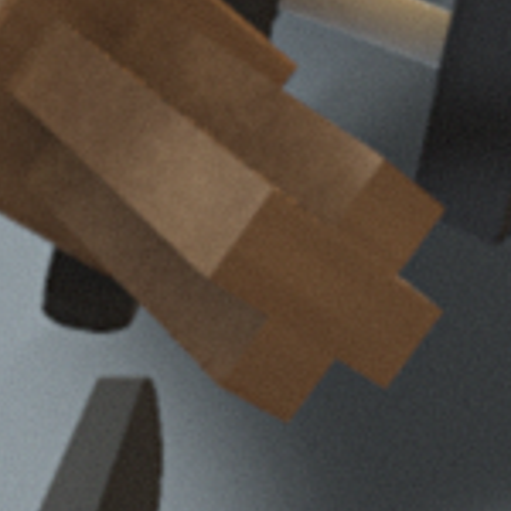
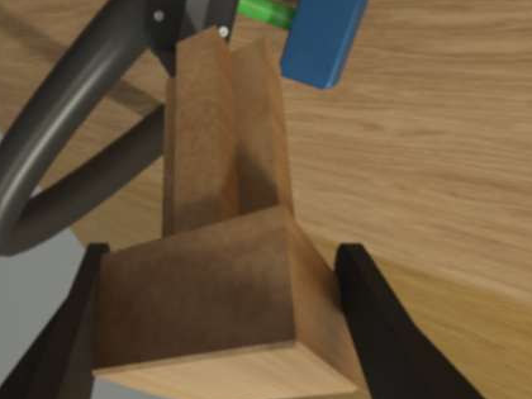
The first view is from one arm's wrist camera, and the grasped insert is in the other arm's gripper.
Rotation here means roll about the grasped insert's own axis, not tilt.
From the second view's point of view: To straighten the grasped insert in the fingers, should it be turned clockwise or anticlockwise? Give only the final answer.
Clockwise
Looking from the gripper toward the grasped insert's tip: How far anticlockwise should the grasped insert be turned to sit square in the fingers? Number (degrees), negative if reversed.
-29.6
